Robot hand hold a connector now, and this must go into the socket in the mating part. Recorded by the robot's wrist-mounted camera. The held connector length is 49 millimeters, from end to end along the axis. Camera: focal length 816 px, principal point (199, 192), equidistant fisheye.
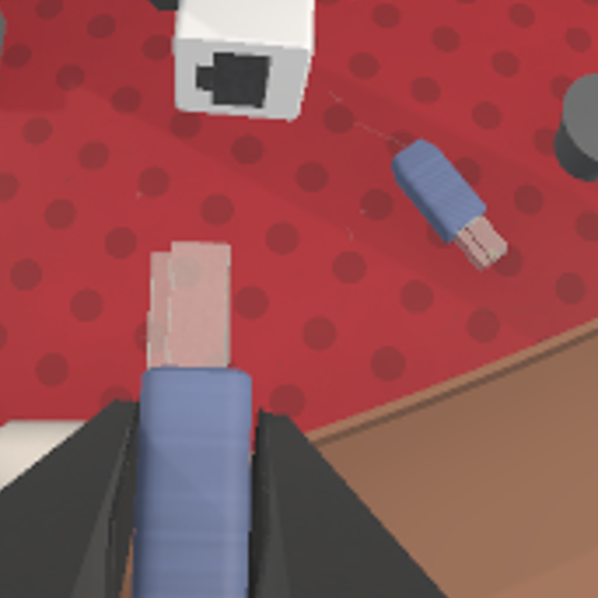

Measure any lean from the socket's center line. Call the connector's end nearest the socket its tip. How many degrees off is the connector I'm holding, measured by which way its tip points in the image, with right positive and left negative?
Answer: -3°
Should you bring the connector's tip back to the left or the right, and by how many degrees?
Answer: The right, 3°
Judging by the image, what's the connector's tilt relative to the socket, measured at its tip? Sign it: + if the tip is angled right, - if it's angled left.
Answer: -3°
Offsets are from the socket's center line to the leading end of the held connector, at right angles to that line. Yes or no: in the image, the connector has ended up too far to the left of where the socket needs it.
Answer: Yes
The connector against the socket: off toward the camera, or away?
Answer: away
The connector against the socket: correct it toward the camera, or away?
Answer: toward the camera
